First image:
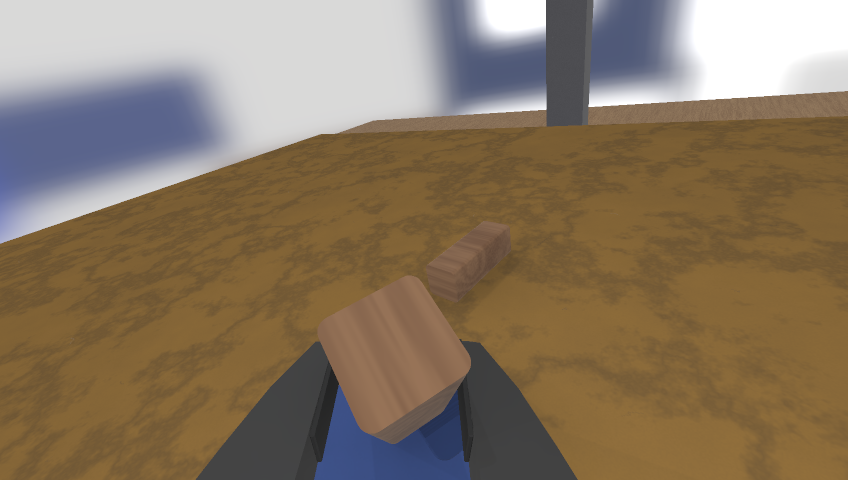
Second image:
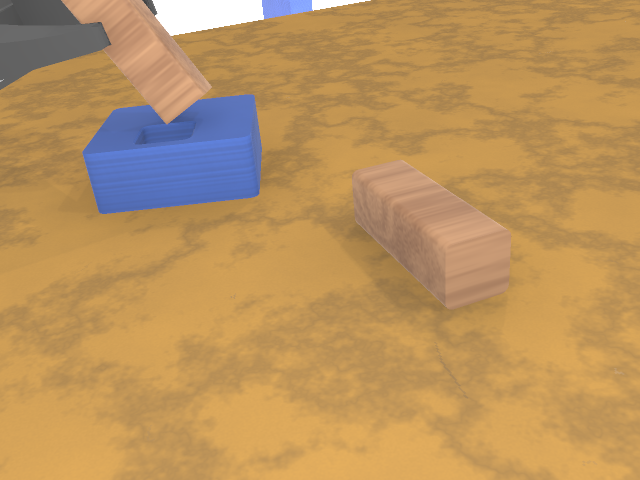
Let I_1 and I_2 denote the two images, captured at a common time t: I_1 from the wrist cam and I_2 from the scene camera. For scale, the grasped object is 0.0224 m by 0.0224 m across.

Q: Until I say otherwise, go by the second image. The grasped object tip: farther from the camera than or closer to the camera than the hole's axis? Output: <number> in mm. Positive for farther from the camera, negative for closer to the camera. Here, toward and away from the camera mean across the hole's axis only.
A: 9.7
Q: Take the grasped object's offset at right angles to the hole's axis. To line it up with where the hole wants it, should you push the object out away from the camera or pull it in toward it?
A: Pull in
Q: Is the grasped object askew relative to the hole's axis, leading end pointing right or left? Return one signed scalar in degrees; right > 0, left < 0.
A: 29
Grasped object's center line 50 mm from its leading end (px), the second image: [112, 11]
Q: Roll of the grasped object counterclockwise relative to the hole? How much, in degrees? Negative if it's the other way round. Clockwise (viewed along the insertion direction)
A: -2
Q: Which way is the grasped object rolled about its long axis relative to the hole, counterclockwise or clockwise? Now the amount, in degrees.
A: Clockwise, 2°
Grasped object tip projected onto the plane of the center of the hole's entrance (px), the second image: [192, 121]
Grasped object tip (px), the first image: [403, 396]
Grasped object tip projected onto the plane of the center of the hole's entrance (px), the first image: [407, 410]
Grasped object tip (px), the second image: [189, 105]
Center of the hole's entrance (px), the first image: [451, 412]
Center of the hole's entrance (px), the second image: [165, 132]
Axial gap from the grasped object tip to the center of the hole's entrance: 7.4 mm
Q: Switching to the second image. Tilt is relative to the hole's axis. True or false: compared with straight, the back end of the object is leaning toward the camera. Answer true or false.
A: false
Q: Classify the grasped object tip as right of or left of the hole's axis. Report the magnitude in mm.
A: Right, 12.6 mm
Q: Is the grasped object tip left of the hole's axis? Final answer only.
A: No
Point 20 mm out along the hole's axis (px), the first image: [443, 372]
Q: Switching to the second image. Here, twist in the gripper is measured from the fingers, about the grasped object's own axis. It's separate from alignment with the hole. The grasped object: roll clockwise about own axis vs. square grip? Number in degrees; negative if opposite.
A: -31
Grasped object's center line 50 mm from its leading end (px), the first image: [396, 364]
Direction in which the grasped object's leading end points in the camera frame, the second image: [0.60, 0.74, 0.29]
